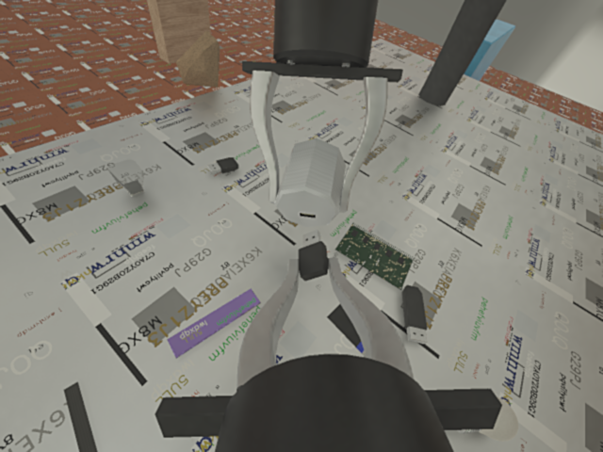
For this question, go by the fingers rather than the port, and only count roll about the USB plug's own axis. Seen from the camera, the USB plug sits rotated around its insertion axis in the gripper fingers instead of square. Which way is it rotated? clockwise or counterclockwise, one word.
counterclockwise

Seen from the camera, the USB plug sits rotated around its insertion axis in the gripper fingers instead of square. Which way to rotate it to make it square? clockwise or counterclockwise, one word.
clockwise

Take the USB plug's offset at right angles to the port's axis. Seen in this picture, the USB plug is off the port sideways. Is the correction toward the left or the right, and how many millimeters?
Toward the left, 5.7 mm

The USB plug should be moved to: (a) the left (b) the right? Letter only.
a

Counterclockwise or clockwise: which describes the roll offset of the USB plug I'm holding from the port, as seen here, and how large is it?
Counterclockwise, 28.4°.

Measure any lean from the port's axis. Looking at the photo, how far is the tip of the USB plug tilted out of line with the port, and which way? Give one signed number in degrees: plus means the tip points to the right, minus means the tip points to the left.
-11.0°

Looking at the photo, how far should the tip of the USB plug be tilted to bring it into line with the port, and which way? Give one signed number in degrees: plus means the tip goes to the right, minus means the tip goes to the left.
11.0°

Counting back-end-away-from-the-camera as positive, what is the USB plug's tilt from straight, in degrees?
-10.9 degrees

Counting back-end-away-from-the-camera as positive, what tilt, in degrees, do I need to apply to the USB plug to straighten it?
10.9 degrees

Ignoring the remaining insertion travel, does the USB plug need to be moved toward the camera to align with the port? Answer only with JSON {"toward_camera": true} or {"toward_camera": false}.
{"toward_camera": false}
